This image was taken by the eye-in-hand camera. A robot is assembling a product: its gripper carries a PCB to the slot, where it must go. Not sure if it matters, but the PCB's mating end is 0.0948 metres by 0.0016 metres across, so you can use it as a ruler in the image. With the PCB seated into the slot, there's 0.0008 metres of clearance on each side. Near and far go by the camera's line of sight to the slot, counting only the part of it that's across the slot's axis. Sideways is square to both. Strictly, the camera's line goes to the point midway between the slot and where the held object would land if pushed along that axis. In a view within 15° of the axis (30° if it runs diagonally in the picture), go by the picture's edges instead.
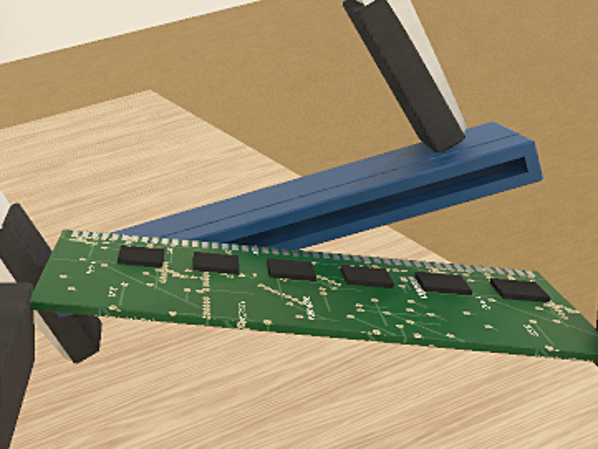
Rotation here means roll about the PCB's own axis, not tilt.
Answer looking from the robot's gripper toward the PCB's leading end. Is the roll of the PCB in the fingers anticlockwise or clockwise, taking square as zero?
Clockwise
